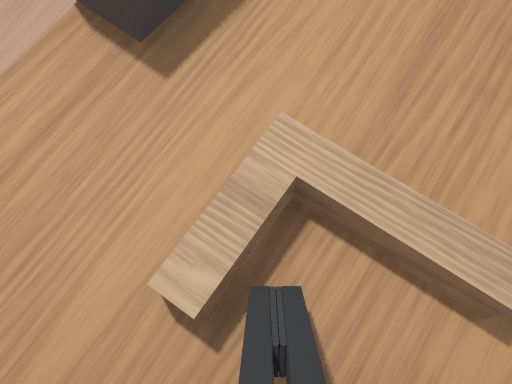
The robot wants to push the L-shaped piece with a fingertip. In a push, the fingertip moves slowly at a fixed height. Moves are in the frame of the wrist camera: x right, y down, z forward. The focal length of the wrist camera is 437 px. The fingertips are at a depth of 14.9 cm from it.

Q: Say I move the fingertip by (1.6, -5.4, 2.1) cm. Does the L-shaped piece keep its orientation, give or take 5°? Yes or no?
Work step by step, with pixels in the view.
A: The push goes from (275, 300) to (314, 148).
In the view, it goes mostly up.
The center of mass is at (324, 221).
The push's line passes left of the center of mass.
Pushing up, left of the center of mass, turns it clockwise.
Answer: No
